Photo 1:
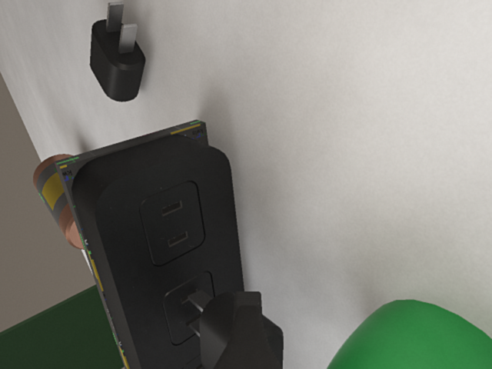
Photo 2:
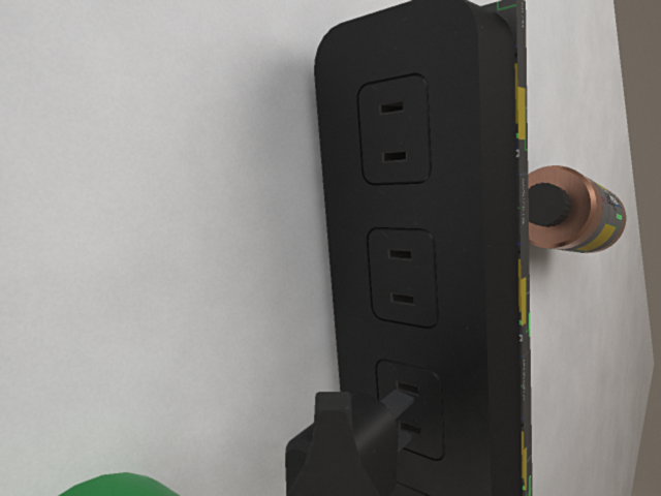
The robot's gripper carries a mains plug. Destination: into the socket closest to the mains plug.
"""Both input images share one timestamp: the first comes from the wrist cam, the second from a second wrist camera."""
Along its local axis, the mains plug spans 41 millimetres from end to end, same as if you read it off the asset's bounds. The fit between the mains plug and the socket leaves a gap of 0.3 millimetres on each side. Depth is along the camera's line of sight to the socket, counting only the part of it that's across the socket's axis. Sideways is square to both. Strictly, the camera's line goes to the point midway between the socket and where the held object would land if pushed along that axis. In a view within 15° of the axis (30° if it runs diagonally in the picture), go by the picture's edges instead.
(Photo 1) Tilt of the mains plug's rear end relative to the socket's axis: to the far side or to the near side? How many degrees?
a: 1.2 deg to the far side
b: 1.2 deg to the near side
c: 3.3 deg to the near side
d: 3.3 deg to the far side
c
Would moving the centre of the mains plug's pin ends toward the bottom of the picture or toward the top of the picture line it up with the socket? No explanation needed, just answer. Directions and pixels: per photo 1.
Down
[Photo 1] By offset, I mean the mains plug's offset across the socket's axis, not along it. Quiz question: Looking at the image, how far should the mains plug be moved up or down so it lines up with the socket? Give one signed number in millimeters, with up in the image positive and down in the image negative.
-1.0 mm
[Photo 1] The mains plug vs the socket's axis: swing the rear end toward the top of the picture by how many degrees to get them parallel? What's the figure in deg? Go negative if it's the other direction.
-1.3
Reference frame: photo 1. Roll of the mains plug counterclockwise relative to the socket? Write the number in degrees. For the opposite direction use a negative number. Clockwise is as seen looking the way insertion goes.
-8.9
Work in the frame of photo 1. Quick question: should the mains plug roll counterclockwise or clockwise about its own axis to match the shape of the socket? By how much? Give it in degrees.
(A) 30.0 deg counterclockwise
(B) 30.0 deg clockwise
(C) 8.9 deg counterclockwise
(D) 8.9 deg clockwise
C
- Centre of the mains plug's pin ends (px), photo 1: (195, 307)
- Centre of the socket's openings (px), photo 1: (192, 308)
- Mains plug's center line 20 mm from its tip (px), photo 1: (225, 335)
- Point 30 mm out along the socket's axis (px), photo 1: (239, 356)
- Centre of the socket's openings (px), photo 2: (408, 408)
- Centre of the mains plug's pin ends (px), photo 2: (403, 413)
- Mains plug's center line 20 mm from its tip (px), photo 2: (363, 451)
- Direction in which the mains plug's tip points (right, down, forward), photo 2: [0.64, -0.24, 0.73]
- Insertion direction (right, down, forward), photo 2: [0.64, -0.18, 0.74]
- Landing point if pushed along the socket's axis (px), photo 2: (406, 411)
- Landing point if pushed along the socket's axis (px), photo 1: (193, 305)
